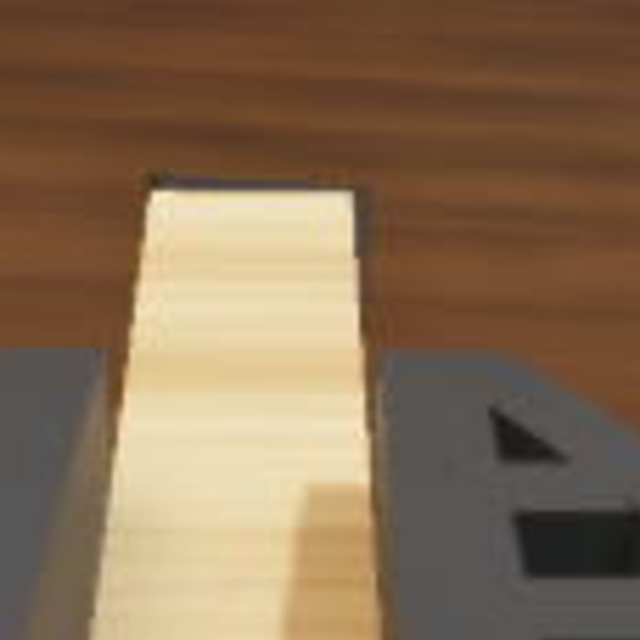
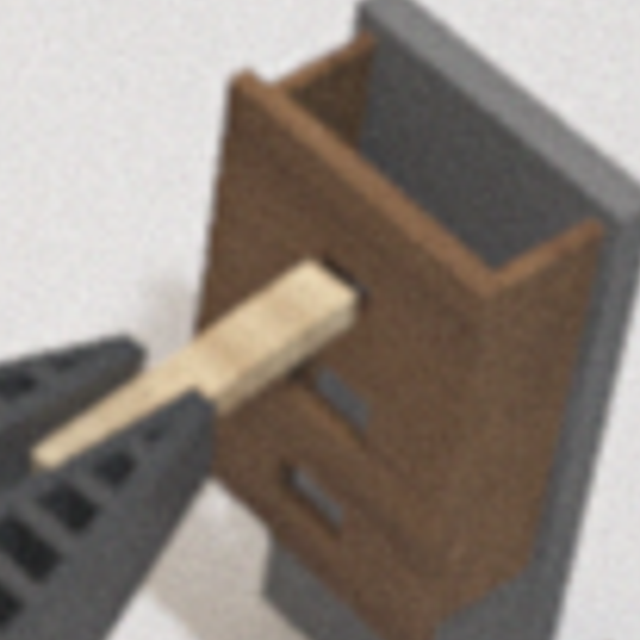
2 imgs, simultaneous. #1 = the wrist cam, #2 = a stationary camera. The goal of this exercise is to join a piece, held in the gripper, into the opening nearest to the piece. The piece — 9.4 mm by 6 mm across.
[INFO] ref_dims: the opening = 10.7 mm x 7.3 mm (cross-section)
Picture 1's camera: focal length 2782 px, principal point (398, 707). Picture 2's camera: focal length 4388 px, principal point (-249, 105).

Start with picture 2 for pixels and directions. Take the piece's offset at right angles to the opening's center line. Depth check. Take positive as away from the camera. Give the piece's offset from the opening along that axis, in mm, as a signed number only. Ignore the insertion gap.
-0.9

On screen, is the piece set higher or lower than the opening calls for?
higher

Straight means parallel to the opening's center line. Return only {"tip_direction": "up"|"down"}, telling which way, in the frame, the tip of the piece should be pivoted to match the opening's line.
{"tip_direction": "down"}

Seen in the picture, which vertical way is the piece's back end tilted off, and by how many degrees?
Down, 5°
